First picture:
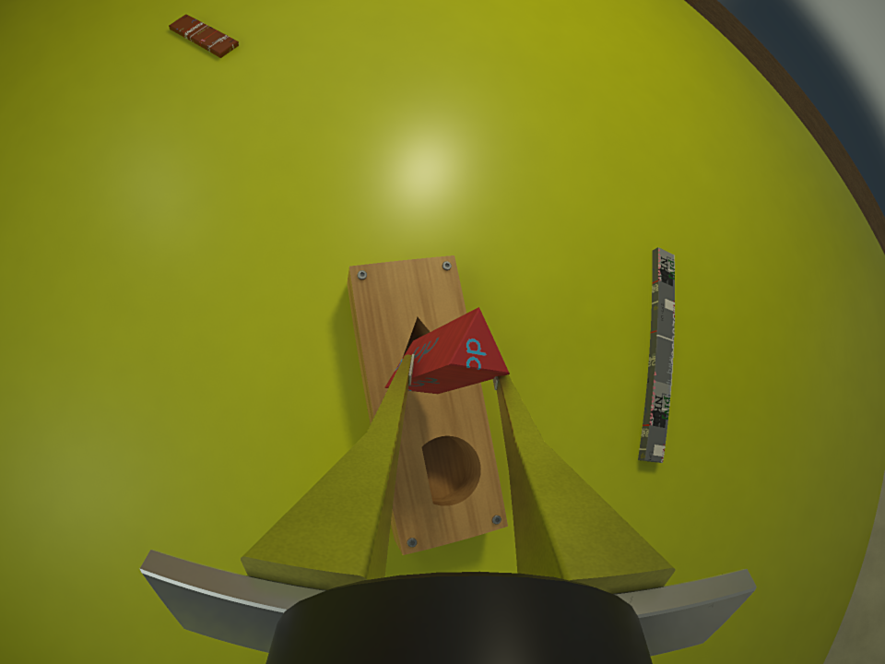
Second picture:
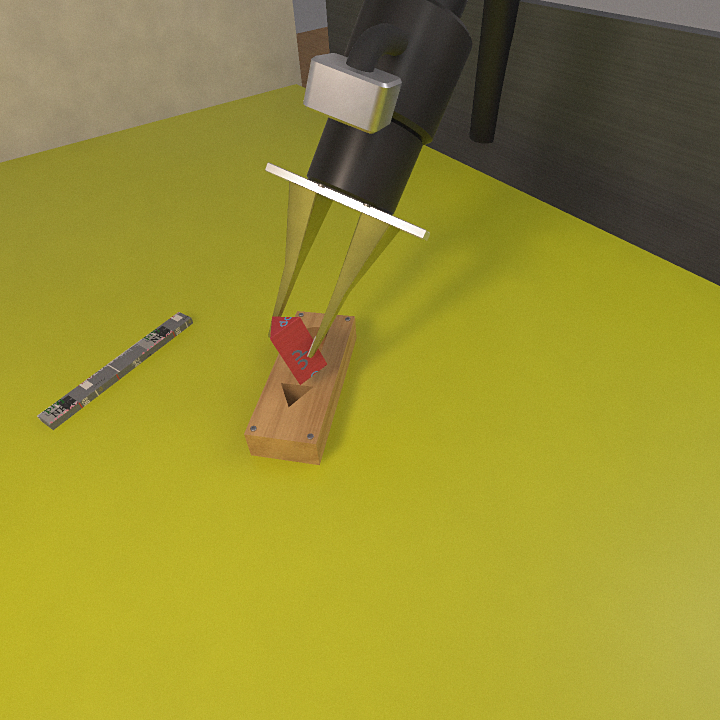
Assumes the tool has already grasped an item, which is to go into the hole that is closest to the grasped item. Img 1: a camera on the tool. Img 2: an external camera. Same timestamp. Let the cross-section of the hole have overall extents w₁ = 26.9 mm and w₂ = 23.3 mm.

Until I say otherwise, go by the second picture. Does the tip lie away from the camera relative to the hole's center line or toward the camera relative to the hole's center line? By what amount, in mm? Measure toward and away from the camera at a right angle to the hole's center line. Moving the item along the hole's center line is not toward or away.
away, 7.3 mm
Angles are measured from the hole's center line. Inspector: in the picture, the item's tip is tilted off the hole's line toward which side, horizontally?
Right
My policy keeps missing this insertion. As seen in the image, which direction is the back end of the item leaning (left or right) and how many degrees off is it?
Left, 17 degrees
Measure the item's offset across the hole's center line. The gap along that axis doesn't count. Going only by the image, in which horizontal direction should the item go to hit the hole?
Leftward
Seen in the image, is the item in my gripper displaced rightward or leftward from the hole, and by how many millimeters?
Rightward, 14.5 mm
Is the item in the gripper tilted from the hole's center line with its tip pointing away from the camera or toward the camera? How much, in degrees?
toward, 6°
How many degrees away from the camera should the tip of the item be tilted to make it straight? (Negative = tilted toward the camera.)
6°
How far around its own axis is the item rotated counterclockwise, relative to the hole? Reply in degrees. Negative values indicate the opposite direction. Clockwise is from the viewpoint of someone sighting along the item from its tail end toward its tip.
-14
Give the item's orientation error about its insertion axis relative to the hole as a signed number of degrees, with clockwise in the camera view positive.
14°
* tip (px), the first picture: (411, 374)
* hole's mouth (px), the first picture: (423, 347)
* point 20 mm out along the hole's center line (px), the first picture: (433, 340)
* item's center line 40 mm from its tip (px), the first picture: (464, 354)
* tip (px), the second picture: (309, 370)
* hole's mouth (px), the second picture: (294, 392)
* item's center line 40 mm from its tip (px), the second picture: (286, 333)
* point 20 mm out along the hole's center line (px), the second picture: (290, 374)
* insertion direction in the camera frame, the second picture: [0.05, 0.70, 0.71]
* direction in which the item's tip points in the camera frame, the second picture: [0.36, 0.68, 0.64]
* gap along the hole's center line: 12.8 mm
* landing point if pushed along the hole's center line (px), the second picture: (311, 382)
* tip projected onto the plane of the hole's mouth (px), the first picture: (406, 377)
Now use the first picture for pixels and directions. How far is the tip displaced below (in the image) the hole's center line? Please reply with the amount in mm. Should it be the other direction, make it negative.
14.2
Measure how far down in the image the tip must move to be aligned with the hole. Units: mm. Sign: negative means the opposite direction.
-14.2
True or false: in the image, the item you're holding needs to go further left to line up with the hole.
False
